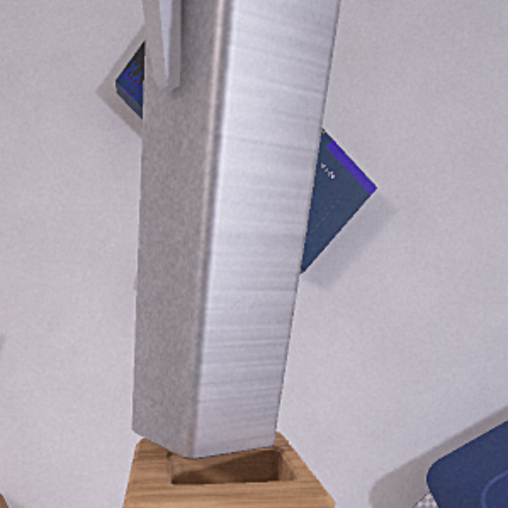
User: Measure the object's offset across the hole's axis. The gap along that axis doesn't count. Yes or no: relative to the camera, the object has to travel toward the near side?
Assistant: Yes
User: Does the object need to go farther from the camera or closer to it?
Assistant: Closer to the camera, by 13 mm.
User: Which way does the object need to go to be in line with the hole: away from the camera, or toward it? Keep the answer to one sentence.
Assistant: It needs to go toward the camera.
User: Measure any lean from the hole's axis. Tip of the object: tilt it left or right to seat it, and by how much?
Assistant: Right by 6°
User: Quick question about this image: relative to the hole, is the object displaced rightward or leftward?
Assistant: It's displaced leftward.
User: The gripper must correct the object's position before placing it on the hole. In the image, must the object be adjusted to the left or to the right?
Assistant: To the right
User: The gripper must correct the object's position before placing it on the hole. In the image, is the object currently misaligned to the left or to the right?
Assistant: To the left
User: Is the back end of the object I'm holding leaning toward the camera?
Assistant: Yes.
